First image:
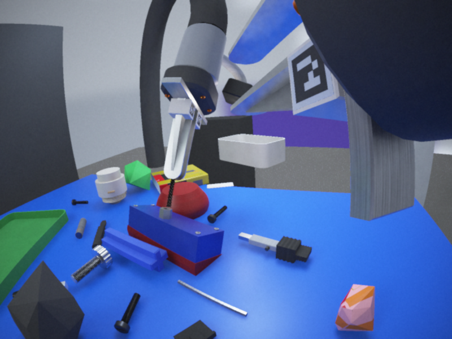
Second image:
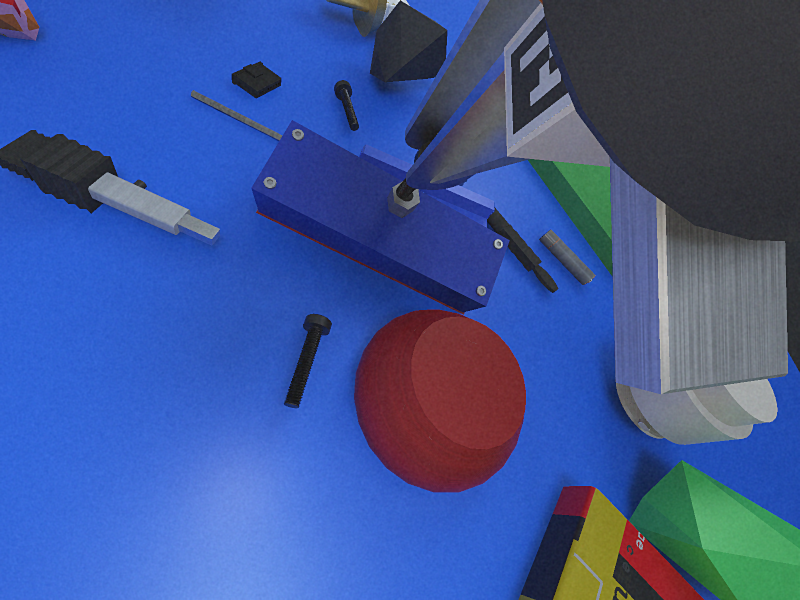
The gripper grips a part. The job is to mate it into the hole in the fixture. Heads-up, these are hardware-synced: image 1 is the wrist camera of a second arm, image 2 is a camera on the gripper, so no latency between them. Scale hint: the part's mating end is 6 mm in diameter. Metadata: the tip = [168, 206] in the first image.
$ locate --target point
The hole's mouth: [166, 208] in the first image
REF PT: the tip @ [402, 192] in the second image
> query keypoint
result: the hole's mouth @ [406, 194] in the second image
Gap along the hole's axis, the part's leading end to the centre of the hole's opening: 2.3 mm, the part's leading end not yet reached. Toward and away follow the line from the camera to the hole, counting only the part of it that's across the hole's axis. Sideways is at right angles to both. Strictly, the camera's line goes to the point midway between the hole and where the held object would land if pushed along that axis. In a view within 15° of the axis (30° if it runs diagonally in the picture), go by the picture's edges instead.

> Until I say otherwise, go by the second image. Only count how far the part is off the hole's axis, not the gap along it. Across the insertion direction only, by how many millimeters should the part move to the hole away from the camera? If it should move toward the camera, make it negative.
+2 mm
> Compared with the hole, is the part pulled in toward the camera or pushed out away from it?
Pulled in
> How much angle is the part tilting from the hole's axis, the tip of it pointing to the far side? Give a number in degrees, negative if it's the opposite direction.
6.9
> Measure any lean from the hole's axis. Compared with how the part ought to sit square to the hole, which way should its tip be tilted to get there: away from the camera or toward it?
Toward it
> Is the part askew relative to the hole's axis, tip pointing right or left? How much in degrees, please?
left, 5.1°
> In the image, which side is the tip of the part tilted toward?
Left
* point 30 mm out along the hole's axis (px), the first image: [169, 180]
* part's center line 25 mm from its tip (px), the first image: [172, 183]
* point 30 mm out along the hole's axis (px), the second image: [430, 157]
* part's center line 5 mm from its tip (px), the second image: [405, 188]
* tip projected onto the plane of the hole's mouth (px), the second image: [400, 194]
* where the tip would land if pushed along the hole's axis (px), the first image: [168, 209]
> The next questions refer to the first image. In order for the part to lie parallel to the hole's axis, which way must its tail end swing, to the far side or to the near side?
near side
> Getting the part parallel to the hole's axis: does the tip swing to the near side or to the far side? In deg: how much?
far side, 8.0°
